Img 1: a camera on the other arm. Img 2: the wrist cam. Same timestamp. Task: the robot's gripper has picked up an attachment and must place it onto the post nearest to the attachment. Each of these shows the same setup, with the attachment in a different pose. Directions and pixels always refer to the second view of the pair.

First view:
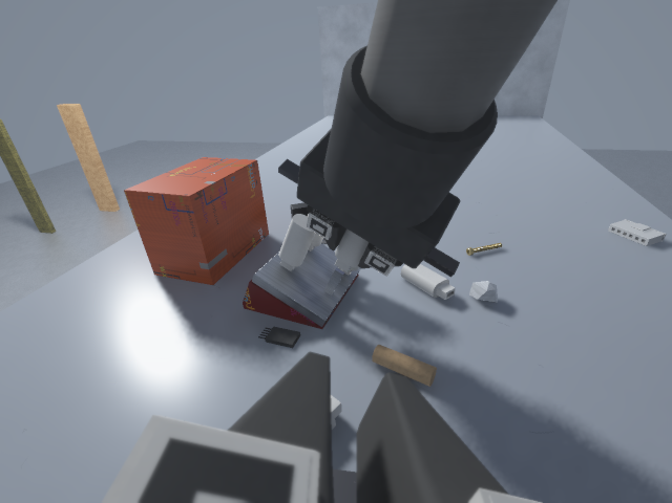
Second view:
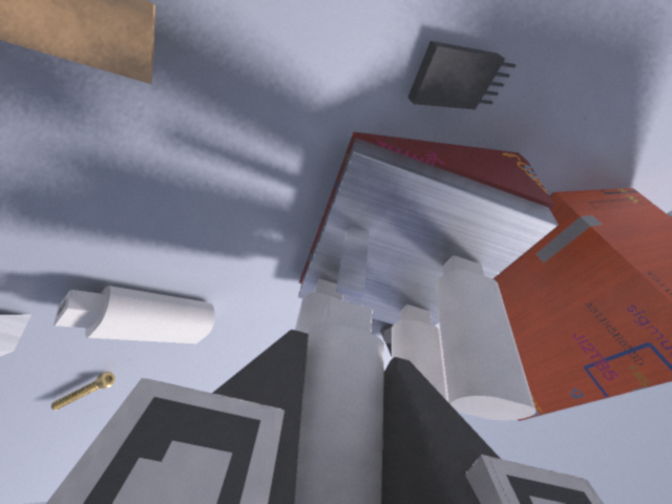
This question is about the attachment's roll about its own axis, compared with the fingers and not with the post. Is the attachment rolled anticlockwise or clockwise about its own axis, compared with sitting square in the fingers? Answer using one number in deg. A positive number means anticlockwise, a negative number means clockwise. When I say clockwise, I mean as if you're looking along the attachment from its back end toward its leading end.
0
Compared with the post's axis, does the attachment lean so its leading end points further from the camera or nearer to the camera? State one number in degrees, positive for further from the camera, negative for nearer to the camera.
0
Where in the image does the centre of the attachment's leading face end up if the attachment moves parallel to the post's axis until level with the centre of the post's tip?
(349, 292)

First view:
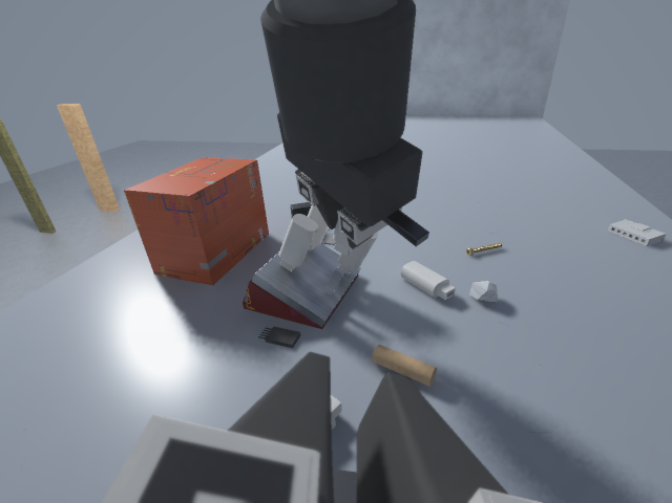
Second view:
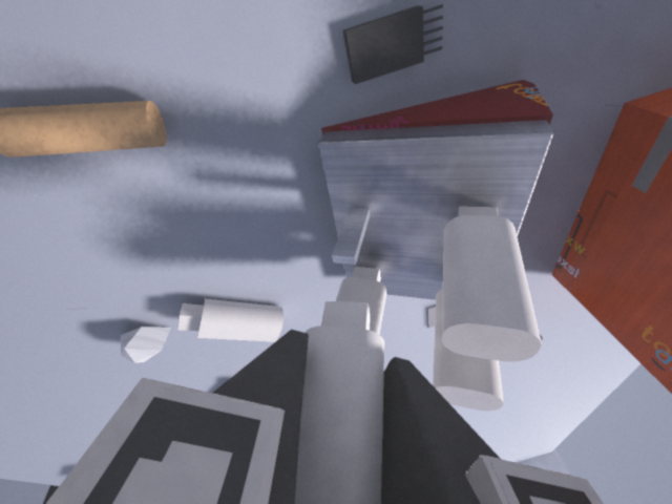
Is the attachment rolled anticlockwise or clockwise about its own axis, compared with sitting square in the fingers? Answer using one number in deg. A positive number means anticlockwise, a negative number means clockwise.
24
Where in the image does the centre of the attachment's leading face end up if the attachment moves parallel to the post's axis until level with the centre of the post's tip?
(361, 261)

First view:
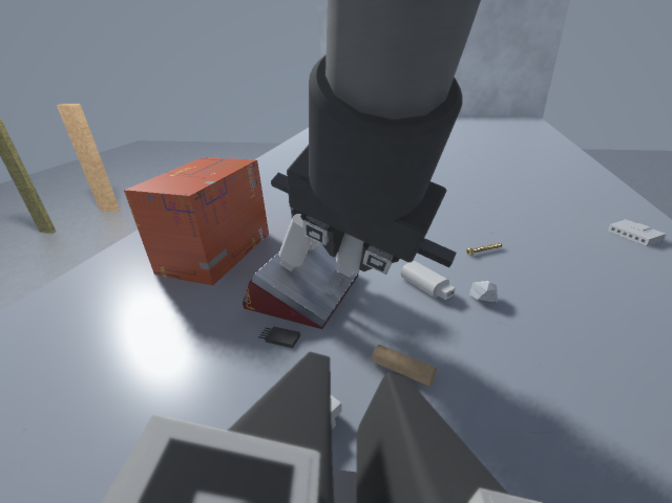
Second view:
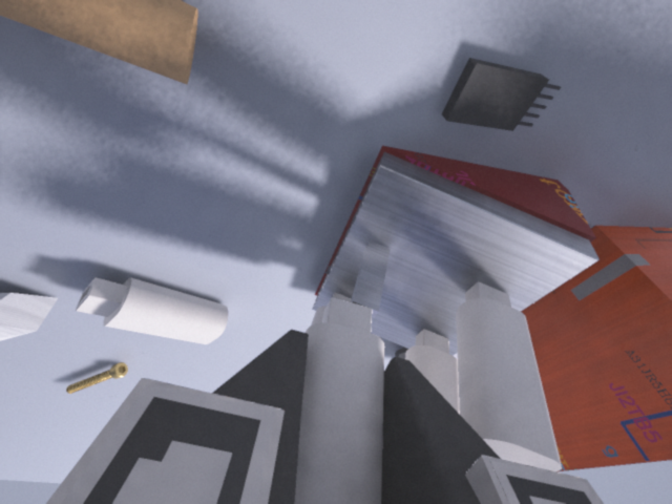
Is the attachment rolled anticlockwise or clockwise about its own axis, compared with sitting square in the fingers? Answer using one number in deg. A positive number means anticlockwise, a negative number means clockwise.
0
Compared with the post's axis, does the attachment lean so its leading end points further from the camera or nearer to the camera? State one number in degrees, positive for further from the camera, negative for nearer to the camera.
-2
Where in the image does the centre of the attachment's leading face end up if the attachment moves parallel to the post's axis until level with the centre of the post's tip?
(348, 306)

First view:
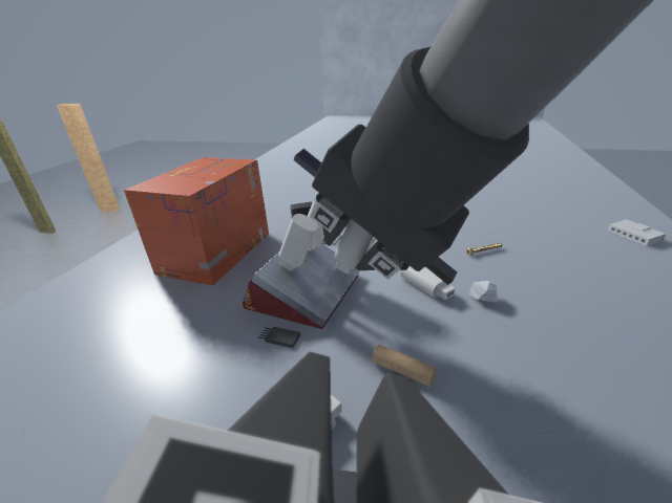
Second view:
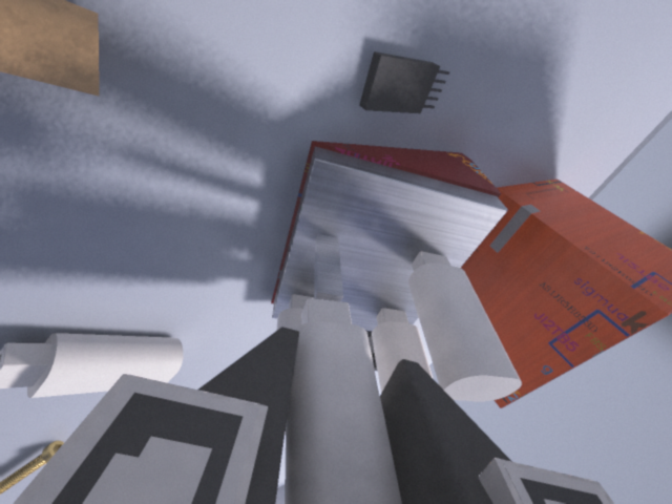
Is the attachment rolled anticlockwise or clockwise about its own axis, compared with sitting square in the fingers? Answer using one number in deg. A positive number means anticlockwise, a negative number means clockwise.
1
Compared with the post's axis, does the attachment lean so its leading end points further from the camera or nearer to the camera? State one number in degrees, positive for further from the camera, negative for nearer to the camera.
-1
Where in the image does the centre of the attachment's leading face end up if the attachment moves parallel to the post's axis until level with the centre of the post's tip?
(324, 299)

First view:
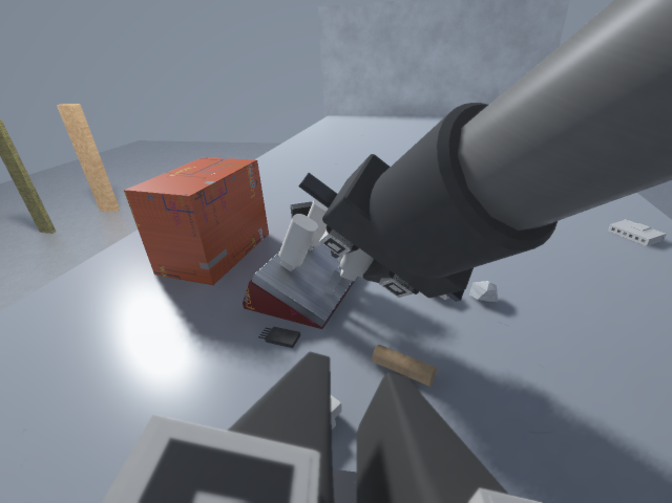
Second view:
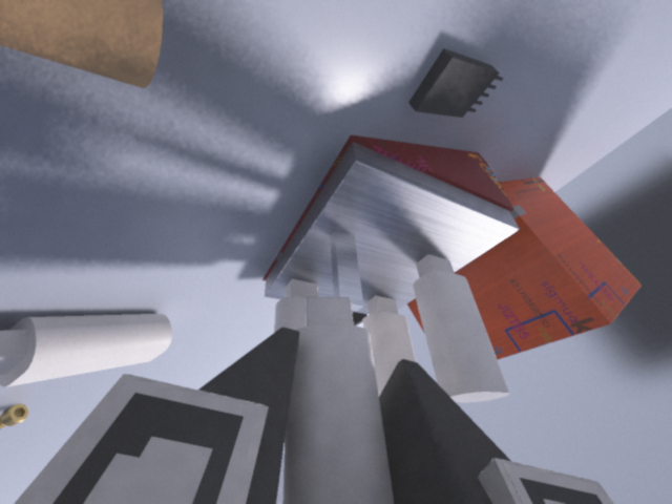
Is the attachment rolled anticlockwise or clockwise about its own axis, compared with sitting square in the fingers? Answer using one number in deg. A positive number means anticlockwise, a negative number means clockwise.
9
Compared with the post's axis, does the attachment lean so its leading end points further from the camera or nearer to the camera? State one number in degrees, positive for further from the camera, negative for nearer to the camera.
2
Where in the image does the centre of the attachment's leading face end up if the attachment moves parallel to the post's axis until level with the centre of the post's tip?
(327, 302)

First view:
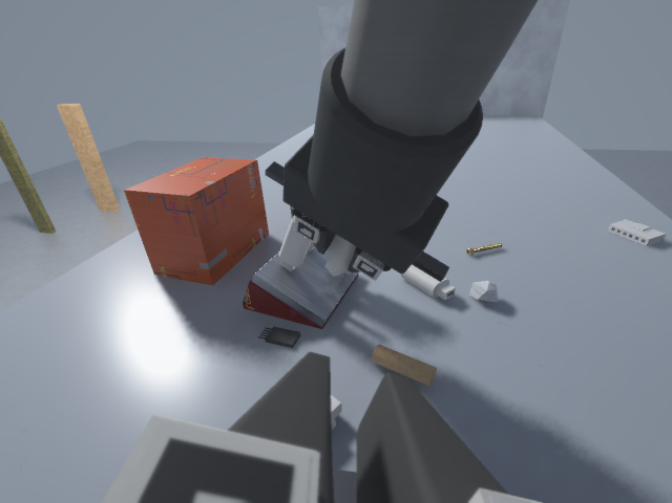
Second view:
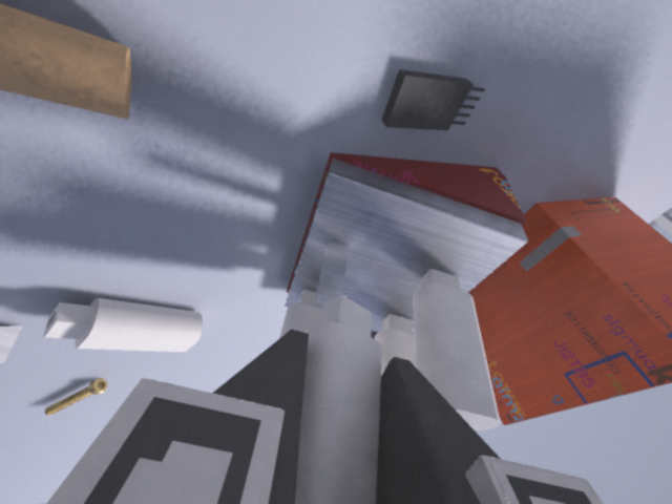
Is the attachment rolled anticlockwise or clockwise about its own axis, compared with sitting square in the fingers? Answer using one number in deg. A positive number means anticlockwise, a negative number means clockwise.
-26
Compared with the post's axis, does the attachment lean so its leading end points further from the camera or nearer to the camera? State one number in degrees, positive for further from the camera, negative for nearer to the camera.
-3
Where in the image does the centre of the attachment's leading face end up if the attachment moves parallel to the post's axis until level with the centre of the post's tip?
(349, 297)
